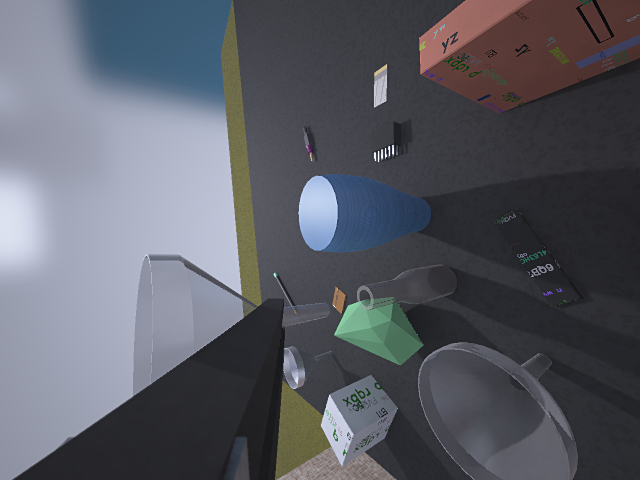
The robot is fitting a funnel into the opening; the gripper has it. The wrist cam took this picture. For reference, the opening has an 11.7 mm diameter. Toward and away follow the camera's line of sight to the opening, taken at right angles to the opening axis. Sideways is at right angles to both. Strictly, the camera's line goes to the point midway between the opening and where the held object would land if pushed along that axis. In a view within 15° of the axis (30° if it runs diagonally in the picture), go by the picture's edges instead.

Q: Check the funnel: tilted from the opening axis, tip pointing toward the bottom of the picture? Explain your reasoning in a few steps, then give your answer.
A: Tip at (325, 309)
50 mm back along its center line: (244, 323)
If it were straight, that would be at (239, 330)
The difference has a component of 5.5 px toward the top of the picture
At about 2.2 px/mm, that's 5.5 / 2.2 = 2.5 mm
Its back end leans asin(2.5 / 50) = 3° that way, so its tip points toward the bottom of the picture
Answer: Yes
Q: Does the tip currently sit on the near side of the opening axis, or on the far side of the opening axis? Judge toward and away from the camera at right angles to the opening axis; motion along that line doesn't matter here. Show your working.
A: Tip at (325, 309), opening at (364, 298)
Gap along the axis ≈ 37.9 mm
Pushed straight in, it lands at (371, 298)
Its miss has a component of 6.7 px to the near side
Scale that way ≈ 0.96 px/mm
Offset = 6.7 / 0.96 = 7.0 mm
Answer: Near side
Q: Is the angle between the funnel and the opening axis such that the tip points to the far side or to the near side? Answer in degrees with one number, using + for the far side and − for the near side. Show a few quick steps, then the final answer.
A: If it were straight, the funnel would be seen about 59° from end-on
It's seen about 49° from end-on
Its back end leans 59 - 49 = 10° to the near side, so its tip points to the far side
Answer: 10
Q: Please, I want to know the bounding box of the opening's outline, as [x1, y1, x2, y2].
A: [359, 289, 370, 306]
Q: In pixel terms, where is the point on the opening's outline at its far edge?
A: (359, 299)
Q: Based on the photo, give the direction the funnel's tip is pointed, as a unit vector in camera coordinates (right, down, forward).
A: [0.76, 0.06, 0.64]
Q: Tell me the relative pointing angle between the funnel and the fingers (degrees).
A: 52 degrees
